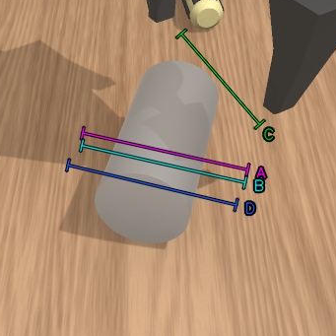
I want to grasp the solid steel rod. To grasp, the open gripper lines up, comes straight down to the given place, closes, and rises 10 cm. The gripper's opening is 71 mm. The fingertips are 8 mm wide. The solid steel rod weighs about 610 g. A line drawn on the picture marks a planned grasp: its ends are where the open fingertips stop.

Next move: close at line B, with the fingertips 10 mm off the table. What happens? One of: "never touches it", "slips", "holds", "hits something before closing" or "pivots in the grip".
holds
